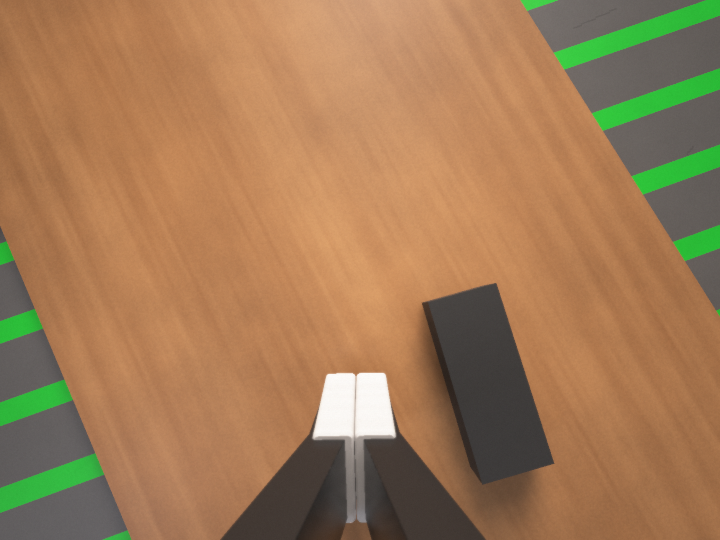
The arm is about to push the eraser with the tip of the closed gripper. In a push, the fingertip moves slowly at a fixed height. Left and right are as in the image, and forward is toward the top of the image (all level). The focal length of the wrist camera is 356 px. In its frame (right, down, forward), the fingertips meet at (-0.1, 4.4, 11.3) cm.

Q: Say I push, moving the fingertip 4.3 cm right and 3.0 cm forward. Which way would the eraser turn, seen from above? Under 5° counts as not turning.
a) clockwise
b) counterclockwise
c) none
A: a

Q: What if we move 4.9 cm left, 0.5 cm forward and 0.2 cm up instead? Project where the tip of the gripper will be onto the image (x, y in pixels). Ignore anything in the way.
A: (200, 390)

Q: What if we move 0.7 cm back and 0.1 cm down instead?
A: (356, 428)
